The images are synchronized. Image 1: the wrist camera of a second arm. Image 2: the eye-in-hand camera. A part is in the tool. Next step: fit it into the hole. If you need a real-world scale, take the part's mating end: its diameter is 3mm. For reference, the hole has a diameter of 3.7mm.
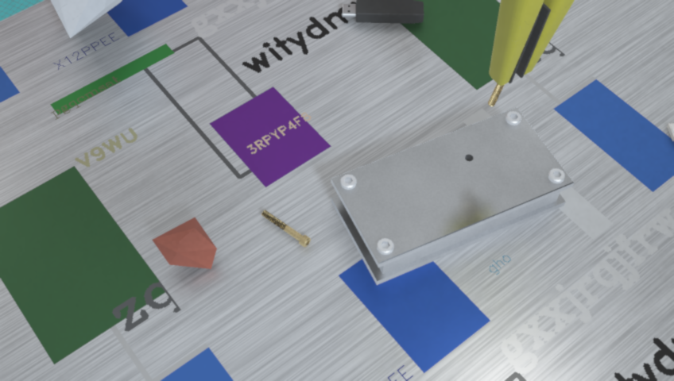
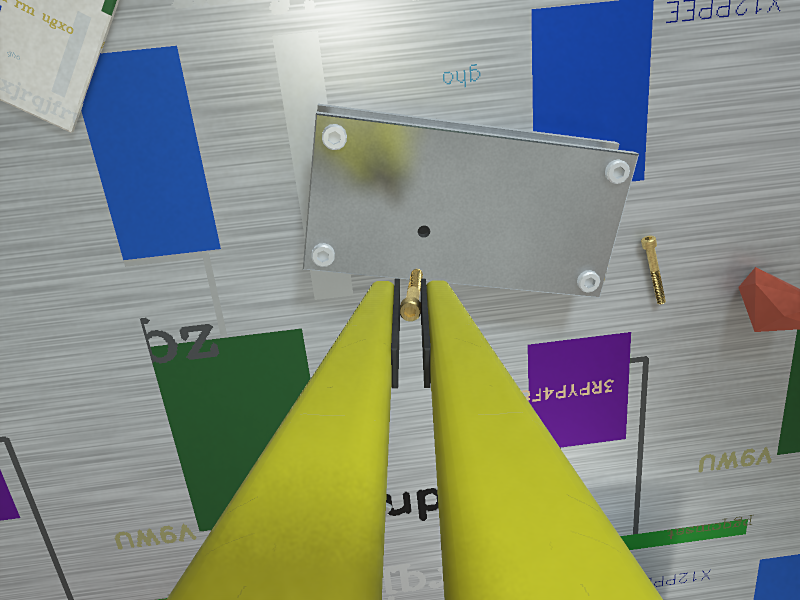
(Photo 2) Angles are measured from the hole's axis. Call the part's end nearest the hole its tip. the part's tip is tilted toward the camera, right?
no
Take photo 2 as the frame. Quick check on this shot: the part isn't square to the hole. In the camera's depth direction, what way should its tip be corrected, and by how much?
Toward the camera, 5°
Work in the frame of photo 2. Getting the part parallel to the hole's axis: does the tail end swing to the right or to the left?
right
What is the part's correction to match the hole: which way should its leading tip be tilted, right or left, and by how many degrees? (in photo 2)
Left, 8 degrees
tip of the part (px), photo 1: (491, 103)
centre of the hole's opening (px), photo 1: (469, 157)
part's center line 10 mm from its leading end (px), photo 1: (499, 86)
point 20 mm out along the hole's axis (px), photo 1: (475, 129)
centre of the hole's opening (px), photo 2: (423, 231)
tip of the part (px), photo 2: (416, 274)
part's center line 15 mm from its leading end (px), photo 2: (412, 295)
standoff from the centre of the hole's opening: 33 mm
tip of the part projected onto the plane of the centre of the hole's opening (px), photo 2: (405, 232)
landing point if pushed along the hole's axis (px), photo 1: (478, 152)
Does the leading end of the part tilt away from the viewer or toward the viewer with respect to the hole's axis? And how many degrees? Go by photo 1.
5° toward
